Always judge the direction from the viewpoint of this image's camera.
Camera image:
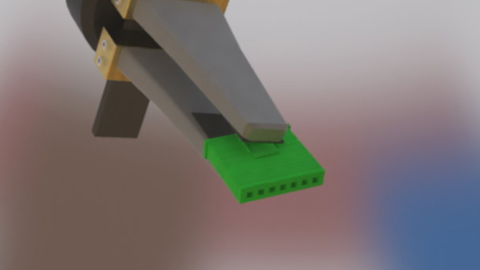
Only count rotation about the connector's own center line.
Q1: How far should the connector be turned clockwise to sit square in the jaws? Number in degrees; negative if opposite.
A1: +15.3

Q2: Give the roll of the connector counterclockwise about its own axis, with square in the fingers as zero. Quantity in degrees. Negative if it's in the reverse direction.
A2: +15.3
